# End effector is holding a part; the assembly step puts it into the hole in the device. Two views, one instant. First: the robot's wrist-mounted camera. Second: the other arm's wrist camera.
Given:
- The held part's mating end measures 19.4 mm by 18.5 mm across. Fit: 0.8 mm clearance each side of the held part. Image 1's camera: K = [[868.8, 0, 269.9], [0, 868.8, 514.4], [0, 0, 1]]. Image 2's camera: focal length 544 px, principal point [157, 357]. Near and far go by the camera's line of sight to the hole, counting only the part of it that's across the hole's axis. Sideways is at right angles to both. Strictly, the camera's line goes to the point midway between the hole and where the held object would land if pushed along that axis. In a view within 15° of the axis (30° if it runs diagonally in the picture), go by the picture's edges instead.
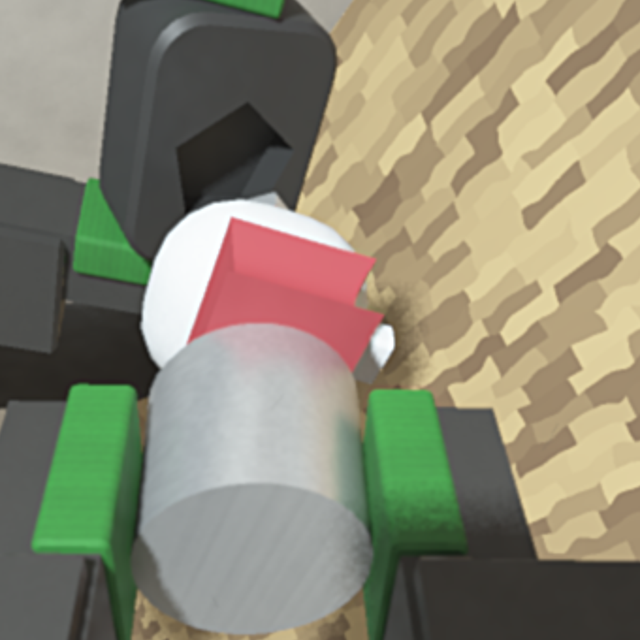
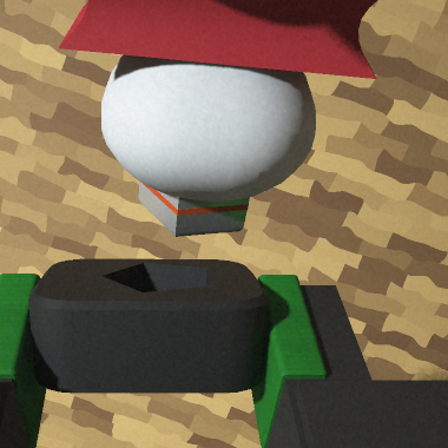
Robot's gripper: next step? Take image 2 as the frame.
Tilt the part's tail end 4° left and 23° away from the camera, pivoting on its tip. Twist it 4° counterclockwise, as seen from its tail end. Move the part 5.9 mm left. Then slide it straight in.
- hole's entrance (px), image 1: [232, 169]
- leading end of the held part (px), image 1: [254, 244]
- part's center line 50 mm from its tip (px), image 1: [251, 479]
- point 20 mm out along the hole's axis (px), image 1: [282, 240]
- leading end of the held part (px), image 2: [195, 208]
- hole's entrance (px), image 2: [161, 276]
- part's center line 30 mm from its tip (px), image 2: [220, 17]
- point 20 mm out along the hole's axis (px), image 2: [162, 162]
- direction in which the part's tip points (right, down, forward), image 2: [-0.06, 0.68, 0.73]
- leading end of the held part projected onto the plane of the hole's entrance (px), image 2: [193, 276]
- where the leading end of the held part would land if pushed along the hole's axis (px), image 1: [225, 201]

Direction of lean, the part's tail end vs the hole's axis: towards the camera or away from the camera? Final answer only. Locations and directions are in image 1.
towards

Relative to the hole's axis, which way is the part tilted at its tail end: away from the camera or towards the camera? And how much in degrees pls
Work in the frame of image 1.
towards, 14°
